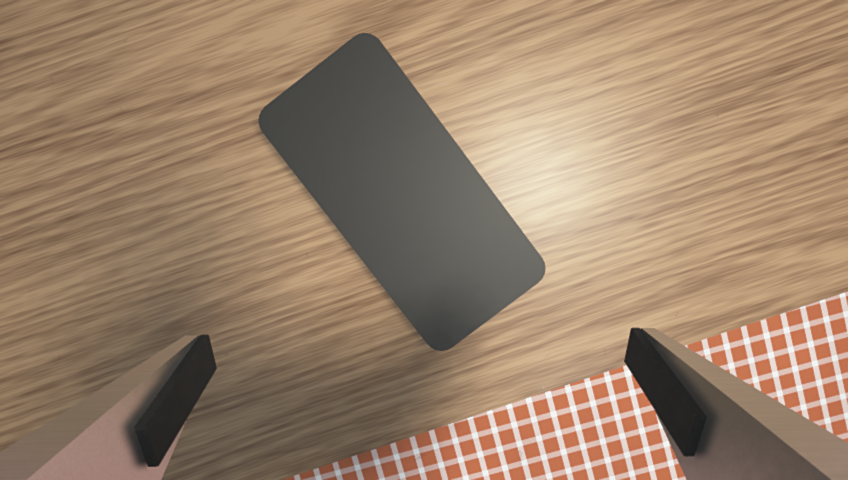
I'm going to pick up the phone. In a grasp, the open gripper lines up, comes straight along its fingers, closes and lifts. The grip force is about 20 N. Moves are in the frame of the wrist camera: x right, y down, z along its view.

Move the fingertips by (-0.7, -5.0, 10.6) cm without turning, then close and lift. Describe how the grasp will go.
It slips out of the fingers as they lift.

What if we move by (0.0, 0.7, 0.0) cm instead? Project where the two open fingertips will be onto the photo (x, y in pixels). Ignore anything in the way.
(213, 377) and (626, 370)

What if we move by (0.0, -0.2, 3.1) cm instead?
(256, 322) and (585, 317)

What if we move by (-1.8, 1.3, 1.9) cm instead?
(181, 378) and (539, 372)

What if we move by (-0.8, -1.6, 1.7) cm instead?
(212, 284) and (574, 278)

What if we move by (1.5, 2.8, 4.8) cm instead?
(314, 396) and (609, 391)

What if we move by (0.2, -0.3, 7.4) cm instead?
(299, 302) and (554, 298)

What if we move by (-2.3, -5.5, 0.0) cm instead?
(123, 139) and (537, 134)
